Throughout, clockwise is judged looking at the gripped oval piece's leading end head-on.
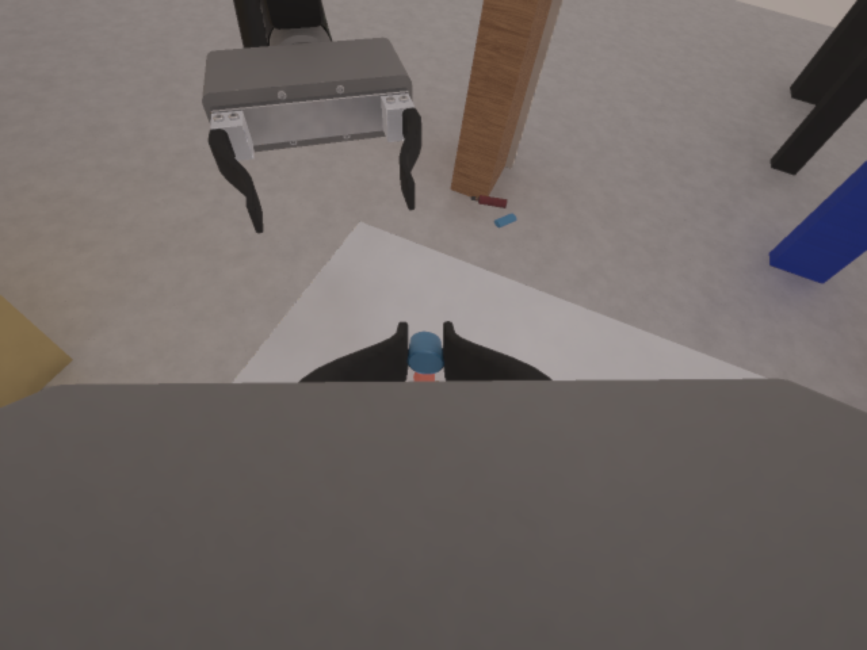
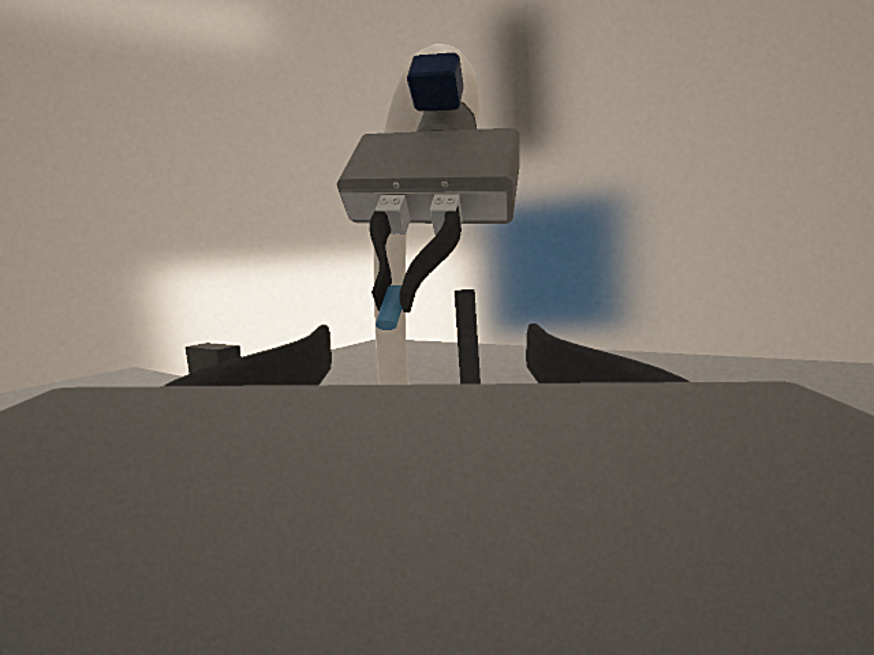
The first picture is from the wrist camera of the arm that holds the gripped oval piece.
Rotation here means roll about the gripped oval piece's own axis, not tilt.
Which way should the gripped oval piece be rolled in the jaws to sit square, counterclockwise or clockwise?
Clockwise
